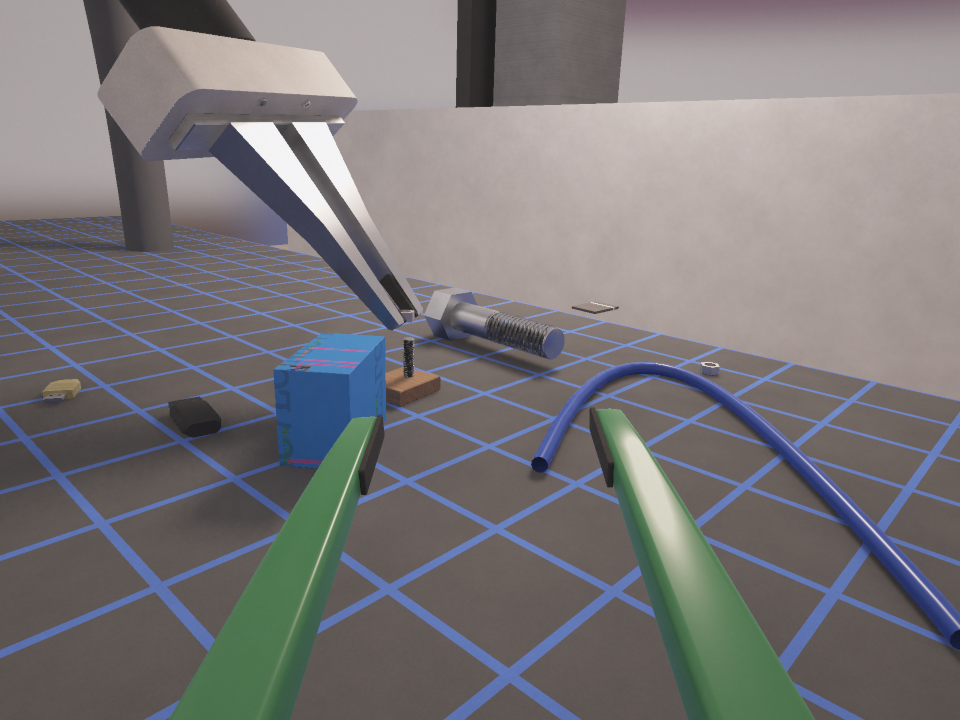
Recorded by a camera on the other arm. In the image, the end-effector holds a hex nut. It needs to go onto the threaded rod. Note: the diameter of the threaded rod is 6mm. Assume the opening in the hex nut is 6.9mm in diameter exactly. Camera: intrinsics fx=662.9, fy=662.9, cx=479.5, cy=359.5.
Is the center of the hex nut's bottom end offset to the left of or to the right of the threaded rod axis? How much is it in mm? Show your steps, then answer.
Leading end at [403, 320], threaded rod at [408, 338]
Gap along the axis ≈ 8.9 mm
Pushed straight on, it lands at [403, 337]
Its miss has a component of 4.6 px to the left
Scale that way ≈ 1.96 px/mm
Offset = 4.6 / 1.96 = 2.3 mm
=> left, 2.3 mm
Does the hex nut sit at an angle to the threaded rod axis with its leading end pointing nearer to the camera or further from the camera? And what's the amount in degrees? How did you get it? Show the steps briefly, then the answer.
If it were straight, the hex nut would be seen about 76° from end-on
It's seen about 79° from end-on
Its top leans 79 - 76 = 3° further from the camera, so its leading end points nearer to the camera
=> nearer, 3 degrees
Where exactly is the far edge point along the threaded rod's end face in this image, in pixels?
[408, 336]
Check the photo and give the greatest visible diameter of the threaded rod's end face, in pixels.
11 px
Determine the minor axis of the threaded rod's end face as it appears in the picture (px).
3 px
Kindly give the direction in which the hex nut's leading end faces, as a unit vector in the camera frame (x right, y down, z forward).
[-0.05, 0.97, 0.25]
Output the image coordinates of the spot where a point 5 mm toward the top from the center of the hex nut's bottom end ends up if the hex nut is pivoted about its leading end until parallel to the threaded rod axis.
[403, 311]
